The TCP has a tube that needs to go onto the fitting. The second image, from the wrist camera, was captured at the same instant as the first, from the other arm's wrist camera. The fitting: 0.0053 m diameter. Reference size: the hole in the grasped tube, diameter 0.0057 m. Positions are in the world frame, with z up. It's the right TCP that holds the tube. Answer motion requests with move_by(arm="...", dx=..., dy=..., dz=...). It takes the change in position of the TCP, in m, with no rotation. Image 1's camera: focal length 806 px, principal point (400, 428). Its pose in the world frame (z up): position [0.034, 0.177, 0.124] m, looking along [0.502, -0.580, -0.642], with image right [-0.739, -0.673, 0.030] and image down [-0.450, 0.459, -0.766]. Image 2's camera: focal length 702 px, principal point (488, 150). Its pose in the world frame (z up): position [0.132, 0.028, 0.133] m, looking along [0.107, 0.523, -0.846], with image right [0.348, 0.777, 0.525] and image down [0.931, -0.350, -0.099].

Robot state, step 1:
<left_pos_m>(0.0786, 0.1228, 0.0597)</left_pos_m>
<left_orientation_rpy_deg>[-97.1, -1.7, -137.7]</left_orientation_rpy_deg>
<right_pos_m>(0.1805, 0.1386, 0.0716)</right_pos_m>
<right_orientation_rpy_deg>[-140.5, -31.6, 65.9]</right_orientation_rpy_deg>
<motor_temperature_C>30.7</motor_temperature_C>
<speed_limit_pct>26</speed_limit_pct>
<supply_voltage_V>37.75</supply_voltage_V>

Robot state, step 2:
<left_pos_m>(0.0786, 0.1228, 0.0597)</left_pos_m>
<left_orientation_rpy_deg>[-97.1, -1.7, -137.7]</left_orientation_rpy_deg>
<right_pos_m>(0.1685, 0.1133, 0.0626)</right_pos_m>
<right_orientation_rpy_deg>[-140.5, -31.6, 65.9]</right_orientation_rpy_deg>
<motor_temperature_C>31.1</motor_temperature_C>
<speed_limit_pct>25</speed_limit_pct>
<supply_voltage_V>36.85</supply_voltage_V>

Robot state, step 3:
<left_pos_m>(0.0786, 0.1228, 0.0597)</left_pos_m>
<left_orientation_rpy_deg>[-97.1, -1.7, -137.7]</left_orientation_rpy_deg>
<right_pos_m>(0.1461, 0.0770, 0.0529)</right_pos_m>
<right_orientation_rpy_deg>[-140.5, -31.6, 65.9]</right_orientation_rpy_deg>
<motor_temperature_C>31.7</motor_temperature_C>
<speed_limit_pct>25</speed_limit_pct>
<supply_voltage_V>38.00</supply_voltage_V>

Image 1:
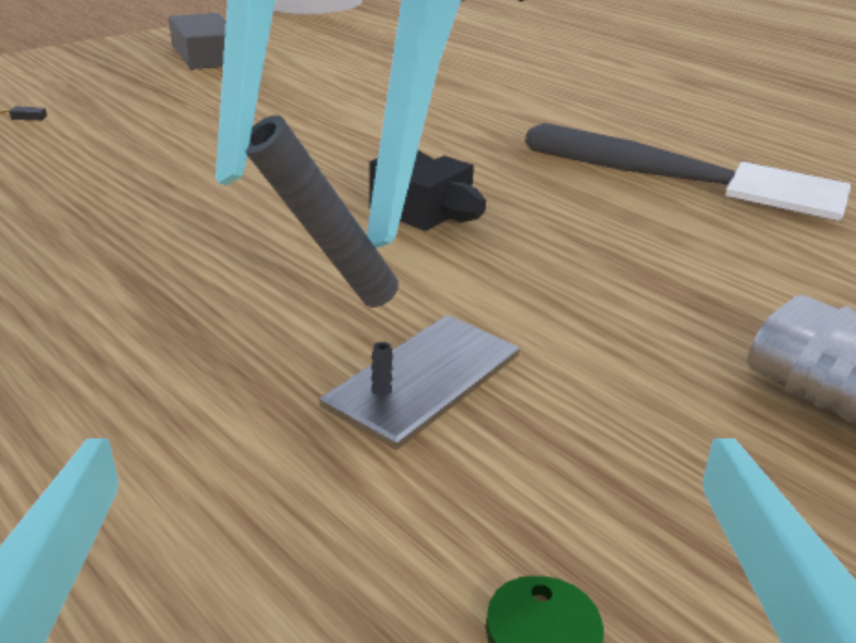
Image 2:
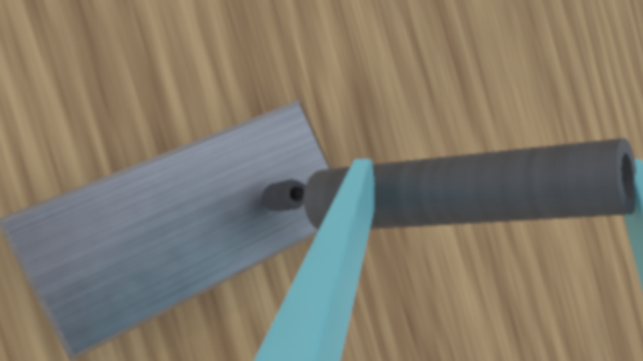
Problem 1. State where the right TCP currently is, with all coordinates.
(0.1461, 0.0770, 0.0529)
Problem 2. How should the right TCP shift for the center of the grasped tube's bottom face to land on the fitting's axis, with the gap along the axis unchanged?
move_by(arm="right", dx=-0.0015, dy=0.0008, dz=0.0000)
